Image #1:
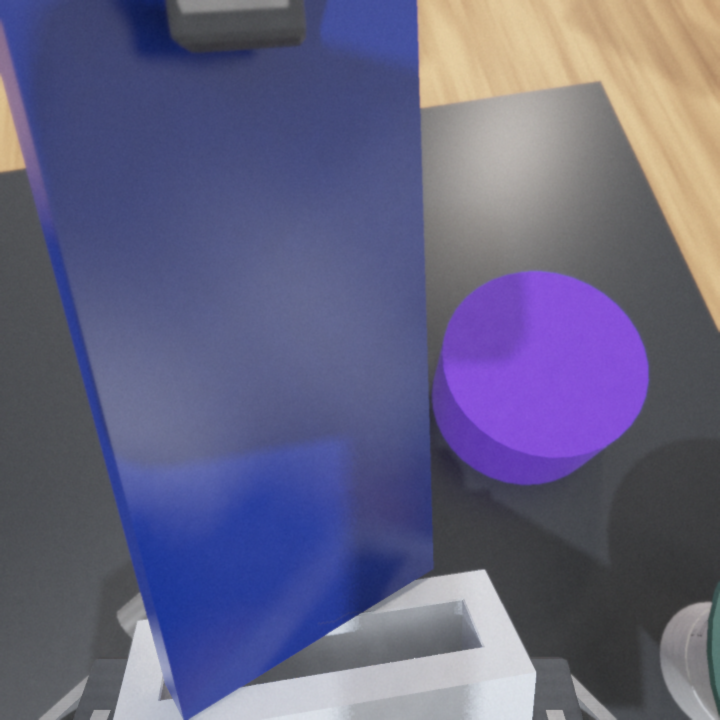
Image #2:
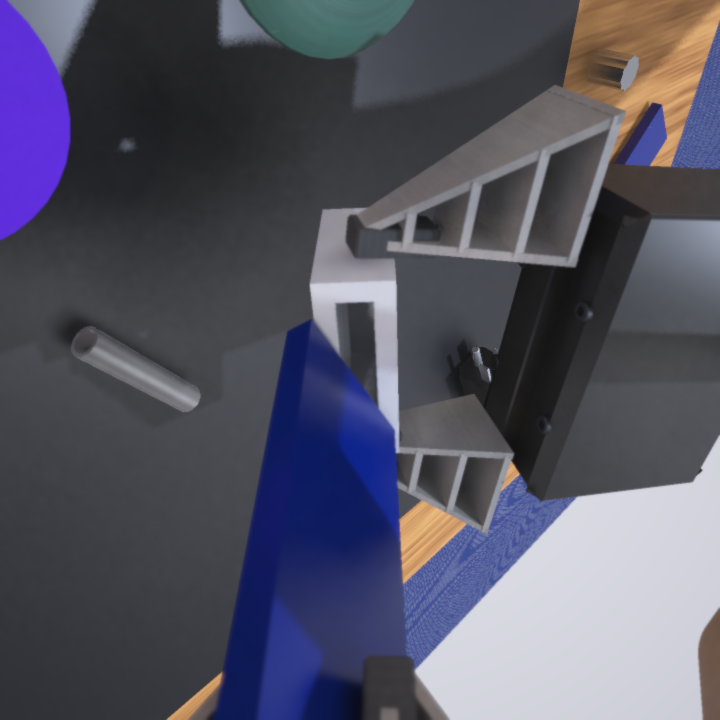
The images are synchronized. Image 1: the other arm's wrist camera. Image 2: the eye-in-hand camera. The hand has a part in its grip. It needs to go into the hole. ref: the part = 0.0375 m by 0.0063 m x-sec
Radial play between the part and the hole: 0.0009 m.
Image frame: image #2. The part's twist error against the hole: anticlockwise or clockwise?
The twist error is anticlockwise.
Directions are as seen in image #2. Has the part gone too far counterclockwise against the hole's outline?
Yes
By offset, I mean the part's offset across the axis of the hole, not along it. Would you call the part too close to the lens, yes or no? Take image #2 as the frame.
No
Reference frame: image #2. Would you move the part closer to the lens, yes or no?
Yes
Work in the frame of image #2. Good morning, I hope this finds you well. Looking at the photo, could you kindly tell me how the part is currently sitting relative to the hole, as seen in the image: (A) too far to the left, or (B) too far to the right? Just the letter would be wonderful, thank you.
A
